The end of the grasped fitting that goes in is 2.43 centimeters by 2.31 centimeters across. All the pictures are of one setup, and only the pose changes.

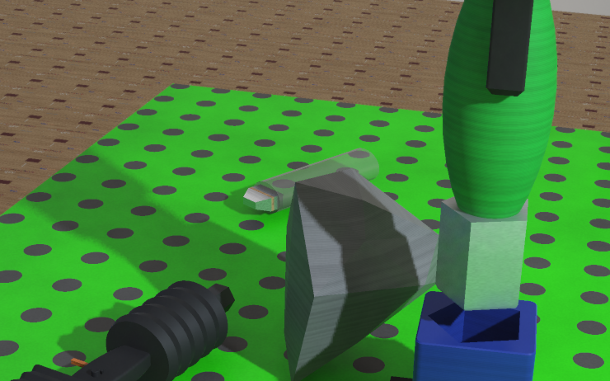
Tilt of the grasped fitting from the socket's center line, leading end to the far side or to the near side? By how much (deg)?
0°
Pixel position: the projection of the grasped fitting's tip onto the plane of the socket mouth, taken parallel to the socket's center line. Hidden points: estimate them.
[478, 320]

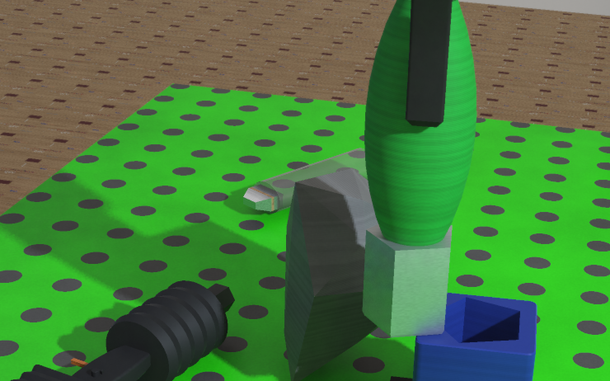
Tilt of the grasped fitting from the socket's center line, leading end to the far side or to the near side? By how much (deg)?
Near side, 1°
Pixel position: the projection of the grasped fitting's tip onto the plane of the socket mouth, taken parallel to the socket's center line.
[407, 319]

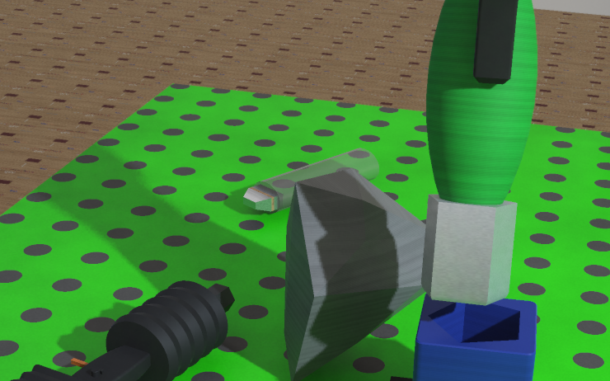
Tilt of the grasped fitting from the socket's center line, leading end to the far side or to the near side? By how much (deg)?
Near side, 16°
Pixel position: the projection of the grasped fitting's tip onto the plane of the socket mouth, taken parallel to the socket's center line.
[459, 330]

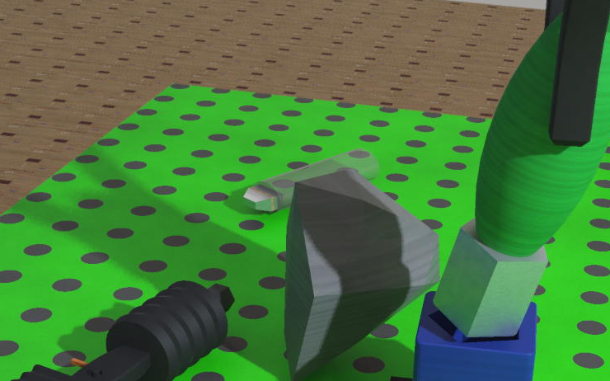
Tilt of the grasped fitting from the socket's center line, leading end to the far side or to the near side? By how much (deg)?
Far side, 8°
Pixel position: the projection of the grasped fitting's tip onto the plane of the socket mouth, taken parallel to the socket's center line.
[474, 329]

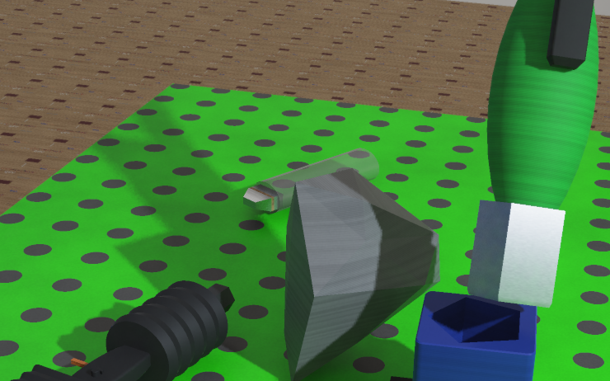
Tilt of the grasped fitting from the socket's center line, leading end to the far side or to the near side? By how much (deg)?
Near side, 24°
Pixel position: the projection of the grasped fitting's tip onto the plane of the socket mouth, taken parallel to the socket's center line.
[509, 329]

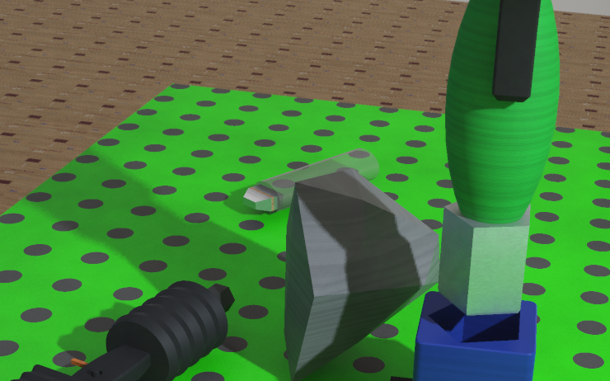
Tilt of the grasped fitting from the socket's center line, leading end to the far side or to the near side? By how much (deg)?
0°
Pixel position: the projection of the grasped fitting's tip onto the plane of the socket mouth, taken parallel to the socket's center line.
[481, 321]

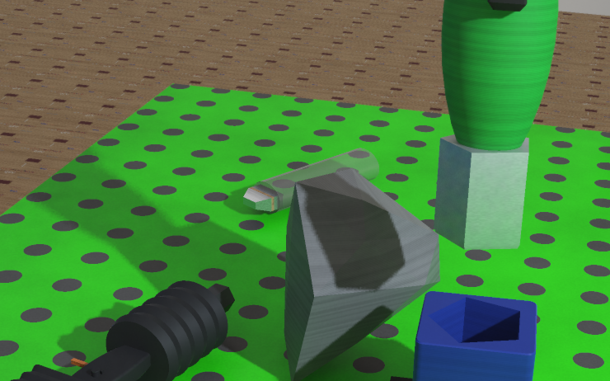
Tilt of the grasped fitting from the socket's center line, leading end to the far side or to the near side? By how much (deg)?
Near side, 5°
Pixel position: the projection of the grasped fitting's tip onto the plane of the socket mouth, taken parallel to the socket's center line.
[472, 326]

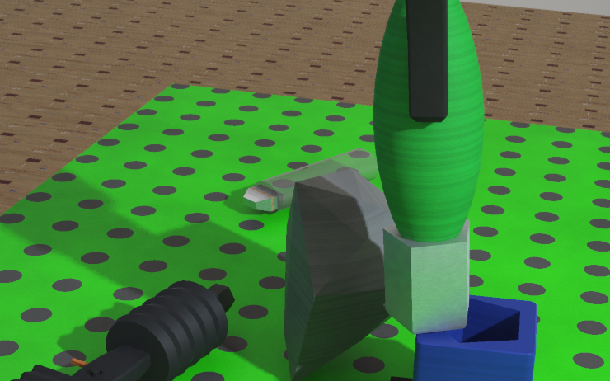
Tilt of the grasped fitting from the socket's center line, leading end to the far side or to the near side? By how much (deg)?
0°
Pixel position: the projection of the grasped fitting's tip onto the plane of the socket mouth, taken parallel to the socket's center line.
[430, 318]
